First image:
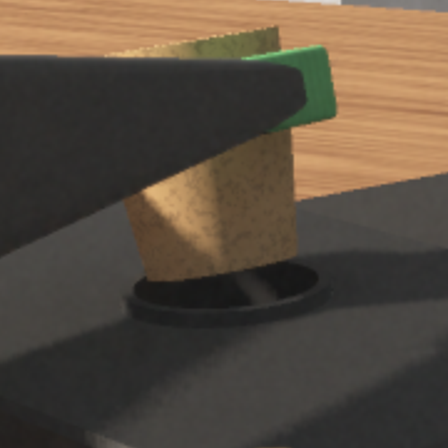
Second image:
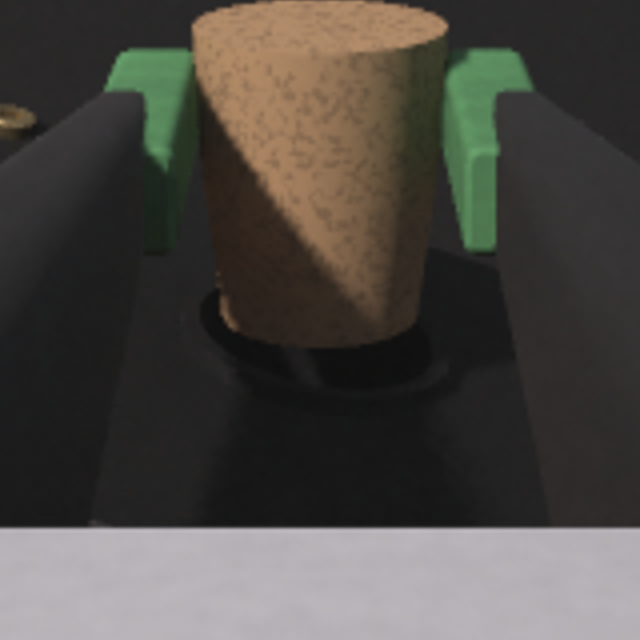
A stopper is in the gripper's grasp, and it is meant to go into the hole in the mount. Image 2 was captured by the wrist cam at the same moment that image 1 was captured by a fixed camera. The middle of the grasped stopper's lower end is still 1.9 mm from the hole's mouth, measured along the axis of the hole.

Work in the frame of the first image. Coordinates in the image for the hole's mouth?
(225, 283)
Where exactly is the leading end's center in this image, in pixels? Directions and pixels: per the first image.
(223, 267)
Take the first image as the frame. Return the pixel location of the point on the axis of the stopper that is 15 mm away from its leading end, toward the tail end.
(199, 130)
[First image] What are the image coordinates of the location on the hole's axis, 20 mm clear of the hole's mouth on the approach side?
(214, 103)
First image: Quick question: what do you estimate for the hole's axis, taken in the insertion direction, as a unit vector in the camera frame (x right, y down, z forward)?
[0.04, 0.98, 0.22]
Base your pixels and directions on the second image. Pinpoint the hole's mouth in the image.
(316, 330)
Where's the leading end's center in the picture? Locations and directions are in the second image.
(319, 311)
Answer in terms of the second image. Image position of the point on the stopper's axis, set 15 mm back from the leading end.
(319, 140)
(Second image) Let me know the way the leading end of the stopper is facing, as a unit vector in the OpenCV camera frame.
[0.00, 0.97, 0.24]
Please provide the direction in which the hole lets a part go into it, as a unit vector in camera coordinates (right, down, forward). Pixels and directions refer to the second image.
[-0.19, 0.93, 0.31]
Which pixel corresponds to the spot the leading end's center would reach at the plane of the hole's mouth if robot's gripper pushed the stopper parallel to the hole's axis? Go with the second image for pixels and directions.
(315, 331)
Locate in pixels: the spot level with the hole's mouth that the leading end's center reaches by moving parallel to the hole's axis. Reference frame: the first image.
(224, 283)
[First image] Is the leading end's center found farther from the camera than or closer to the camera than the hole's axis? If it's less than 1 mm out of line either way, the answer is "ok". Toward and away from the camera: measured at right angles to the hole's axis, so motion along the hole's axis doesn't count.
ok
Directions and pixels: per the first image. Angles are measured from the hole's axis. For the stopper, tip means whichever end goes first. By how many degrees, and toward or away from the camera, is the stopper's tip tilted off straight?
10.3 degrees, toward the camera.
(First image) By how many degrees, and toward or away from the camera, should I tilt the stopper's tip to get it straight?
10.3 degrees, away from the camera.
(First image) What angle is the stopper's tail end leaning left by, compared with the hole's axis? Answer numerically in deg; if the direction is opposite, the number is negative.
+6.3
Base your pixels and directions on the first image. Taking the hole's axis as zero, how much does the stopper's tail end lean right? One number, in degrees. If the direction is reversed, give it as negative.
-6.3
